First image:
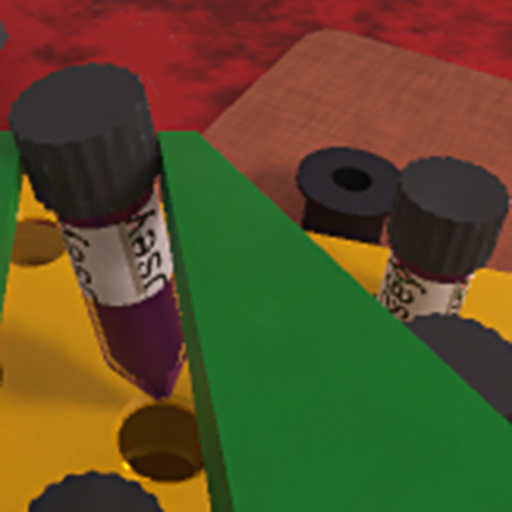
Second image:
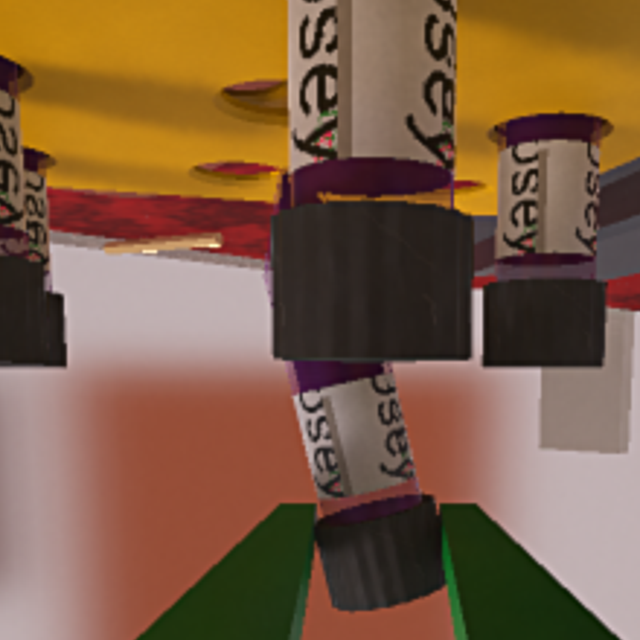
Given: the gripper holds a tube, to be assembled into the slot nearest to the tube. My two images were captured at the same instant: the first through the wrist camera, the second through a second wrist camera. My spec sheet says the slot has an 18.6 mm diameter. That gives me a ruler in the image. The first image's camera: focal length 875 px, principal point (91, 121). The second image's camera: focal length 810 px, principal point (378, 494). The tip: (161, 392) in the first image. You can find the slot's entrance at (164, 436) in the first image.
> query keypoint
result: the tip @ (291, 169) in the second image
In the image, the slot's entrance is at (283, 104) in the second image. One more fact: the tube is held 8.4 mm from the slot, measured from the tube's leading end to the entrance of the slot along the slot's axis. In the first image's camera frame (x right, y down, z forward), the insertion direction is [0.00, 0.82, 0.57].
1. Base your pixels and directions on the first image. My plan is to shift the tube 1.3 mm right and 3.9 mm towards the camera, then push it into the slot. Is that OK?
No. Swing the tube's tail end 13° right, pivoting on its tip. Then make that move, and slide it straight in.
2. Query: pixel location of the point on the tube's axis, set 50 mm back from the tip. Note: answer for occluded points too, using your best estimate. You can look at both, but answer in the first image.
(105, 201)
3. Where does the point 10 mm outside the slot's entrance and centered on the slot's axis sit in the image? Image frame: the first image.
(167, 404)
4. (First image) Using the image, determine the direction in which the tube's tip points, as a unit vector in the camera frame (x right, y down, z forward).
[0.23, 0.80, 0.56]
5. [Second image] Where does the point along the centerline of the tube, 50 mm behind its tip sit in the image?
(364, 475)
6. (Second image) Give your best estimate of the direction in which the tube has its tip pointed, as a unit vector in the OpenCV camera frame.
[-0.23, -0.96, -0.14]
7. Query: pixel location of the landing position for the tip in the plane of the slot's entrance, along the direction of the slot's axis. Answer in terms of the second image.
(291, 113)
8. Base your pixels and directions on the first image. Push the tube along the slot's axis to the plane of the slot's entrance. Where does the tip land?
(159, 419)
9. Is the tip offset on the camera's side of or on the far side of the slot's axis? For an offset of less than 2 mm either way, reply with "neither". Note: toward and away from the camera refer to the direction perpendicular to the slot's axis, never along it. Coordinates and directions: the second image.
Far side
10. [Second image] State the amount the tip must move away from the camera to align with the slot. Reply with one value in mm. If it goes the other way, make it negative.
-3.9
